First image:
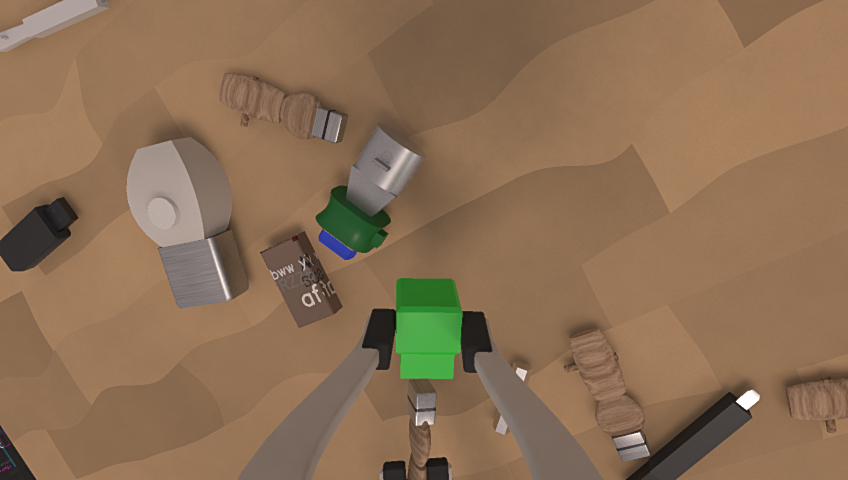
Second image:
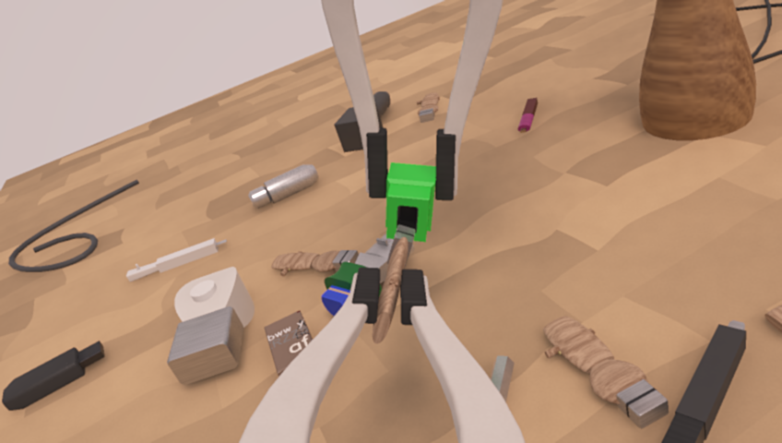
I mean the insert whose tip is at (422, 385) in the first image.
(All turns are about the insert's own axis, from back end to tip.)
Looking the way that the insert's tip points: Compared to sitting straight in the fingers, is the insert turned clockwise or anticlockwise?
Clockwise
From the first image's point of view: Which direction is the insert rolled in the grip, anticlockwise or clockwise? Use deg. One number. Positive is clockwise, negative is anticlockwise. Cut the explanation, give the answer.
-13
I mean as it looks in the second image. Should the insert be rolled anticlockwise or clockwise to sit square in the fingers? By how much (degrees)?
13° anticlockwise
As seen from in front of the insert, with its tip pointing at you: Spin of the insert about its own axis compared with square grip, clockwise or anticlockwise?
Anticlockwise
